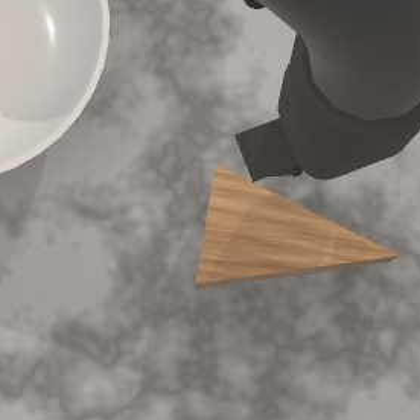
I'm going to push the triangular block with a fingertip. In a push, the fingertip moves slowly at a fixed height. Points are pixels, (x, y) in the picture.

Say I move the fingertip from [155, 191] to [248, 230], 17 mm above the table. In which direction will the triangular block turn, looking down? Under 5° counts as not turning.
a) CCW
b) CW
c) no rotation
c
